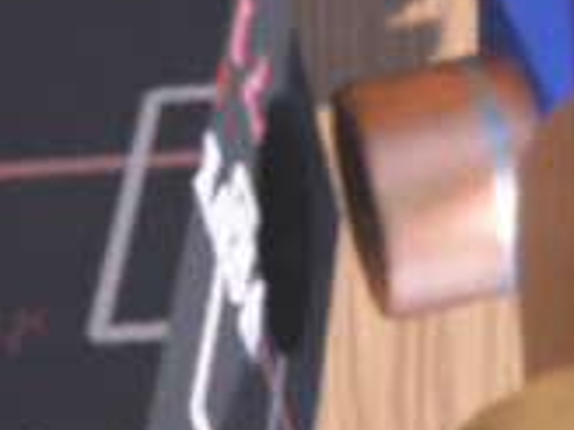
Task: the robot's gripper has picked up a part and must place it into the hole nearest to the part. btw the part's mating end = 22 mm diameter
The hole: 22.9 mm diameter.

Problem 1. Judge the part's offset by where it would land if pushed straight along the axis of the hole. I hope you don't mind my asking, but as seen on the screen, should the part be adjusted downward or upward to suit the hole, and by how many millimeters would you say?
Downward, 1 mm
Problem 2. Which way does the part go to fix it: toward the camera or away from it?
Toward the camera, 6 mm.
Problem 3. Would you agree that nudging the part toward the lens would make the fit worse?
No
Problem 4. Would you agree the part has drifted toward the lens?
No
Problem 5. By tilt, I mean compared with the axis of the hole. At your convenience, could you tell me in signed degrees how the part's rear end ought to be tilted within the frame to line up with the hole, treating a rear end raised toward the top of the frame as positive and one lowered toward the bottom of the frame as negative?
-10°
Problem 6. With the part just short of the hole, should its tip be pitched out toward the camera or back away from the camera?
Back away from the camera
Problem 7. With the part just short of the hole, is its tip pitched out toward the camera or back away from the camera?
Out toward the camera
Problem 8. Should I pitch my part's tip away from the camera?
Yes.
